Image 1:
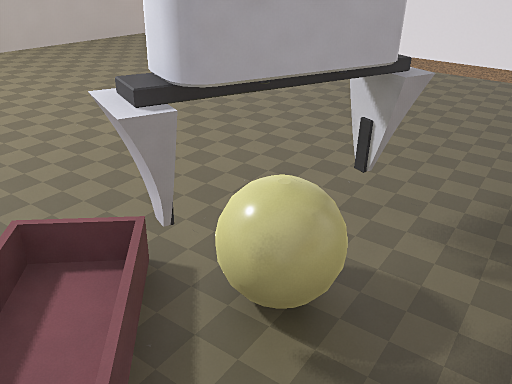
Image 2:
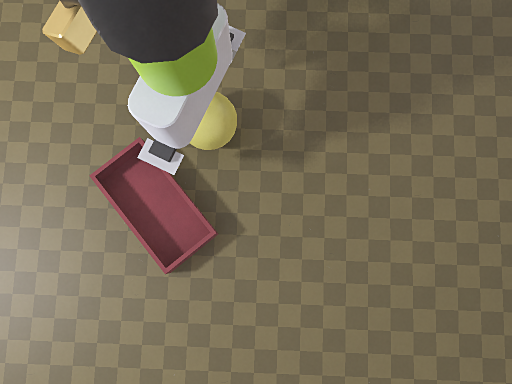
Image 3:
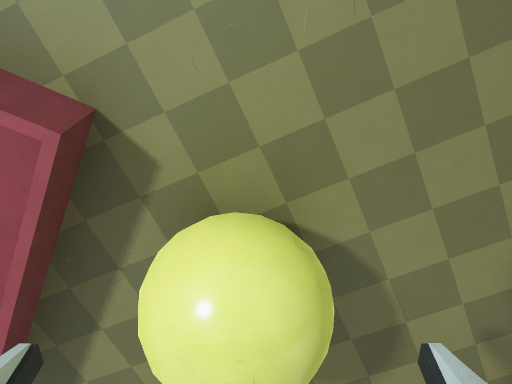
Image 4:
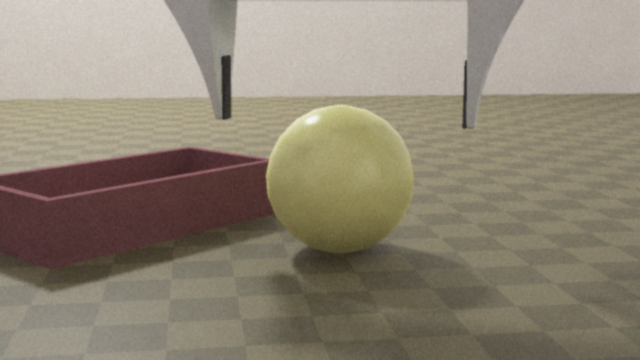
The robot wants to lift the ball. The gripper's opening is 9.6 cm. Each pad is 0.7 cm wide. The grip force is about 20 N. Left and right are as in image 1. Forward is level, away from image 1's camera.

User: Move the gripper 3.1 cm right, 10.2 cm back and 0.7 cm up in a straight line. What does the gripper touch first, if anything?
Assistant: Nothing
